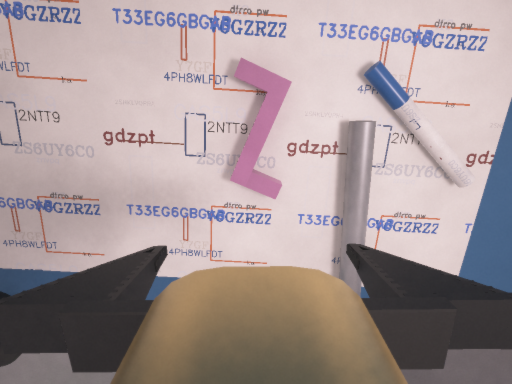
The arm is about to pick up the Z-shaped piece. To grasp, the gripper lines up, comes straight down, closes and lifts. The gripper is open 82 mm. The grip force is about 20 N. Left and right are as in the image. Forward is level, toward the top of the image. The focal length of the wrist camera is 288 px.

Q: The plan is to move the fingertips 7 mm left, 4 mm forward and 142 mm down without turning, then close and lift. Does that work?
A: Yes.

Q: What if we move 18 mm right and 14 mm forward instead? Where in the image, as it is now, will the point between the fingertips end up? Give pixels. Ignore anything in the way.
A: (297, 221)

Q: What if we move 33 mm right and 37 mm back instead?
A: (323, 315)
